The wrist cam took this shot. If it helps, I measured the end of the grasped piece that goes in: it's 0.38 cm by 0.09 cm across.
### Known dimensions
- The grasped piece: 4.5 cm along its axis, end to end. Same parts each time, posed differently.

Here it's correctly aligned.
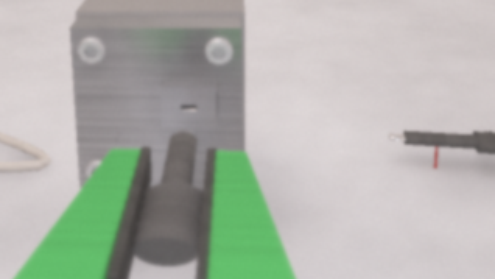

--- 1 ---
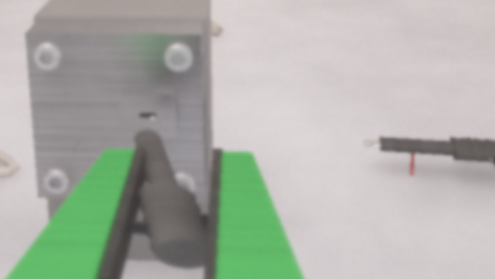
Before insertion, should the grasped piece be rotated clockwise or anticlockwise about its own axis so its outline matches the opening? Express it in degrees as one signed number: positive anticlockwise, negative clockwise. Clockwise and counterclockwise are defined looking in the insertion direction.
+18
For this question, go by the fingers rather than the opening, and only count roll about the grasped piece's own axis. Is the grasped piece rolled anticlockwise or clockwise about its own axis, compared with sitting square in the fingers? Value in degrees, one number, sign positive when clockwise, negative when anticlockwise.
+18
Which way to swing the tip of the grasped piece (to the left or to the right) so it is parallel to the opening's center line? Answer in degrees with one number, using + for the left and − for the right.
-16
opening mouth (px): [147, 115]
